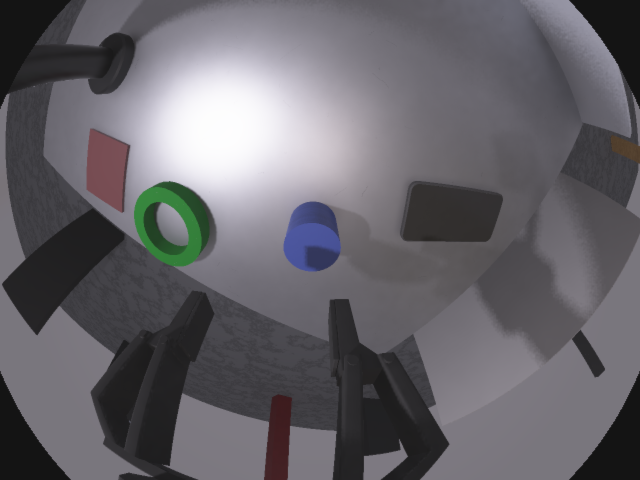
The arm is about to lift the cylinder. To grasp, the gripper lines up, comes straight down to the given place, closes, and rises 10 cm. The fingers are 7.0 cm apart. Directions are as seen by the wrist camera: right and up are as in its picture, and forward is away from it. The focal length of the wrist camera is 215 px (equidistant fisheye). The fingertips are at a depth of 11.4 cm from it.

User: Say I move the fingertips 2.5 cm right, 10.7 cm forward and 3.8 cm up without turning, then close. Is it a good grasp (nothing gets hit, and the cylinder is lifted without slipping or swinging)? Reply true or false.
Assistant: true
